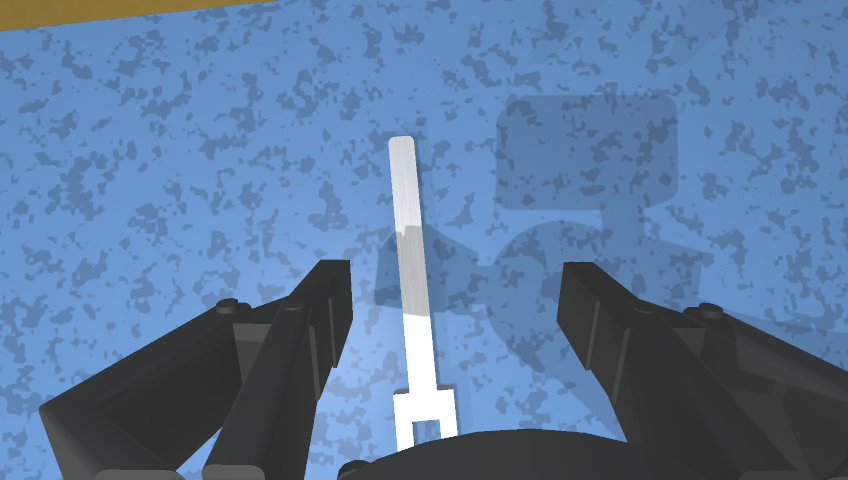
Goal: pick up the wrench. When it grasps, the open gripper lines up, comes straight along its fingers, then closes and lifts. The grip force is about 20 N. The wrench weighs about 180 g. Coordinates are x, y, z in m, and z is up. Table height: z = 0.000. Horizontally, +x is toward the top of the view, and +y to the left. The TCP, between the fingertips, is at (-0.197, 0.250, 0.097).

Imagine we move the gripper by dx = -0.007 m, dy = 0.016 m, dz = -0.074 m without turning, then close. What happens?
The fingers miss it, and close on air.

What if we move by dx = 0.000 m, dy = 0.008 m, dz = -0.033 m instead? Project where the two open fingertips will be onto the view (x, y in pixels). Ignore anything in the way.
(345, 288) and (511, 290)
